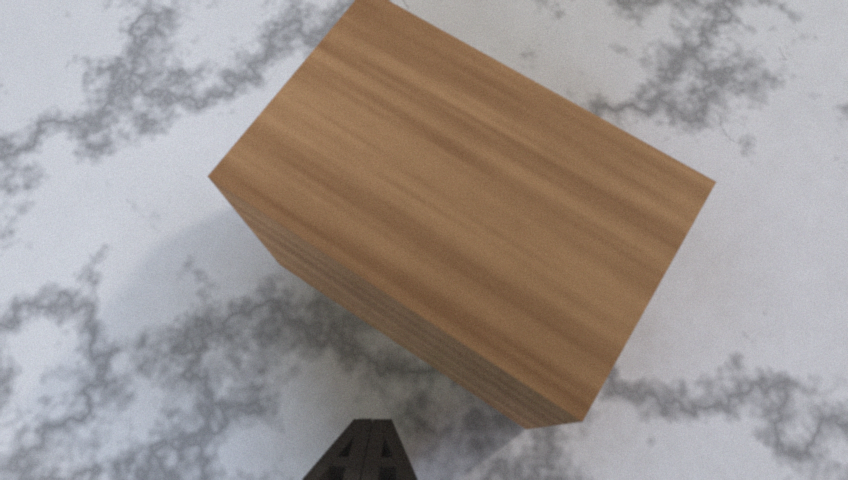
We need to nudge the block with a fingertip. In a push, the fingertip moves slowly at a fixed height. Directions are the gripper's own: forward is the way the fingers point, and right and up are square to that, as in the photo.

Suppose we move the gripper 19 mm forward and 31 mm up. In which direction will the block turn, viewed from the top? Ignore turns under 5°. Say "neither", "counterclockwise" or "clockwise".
clockwise

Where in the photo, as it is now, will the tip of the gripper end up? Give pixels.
[379, 270]

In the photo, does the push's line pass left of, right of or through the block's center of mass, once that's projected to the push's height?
Left of it

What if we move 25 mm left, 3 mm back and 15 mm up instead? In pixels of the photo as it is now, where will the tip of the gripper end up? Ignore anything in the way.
[233, 386]

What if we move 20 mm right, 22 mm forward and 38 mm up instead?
[472, 236]

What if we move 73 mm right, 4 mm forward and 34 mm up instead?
[767, 284]
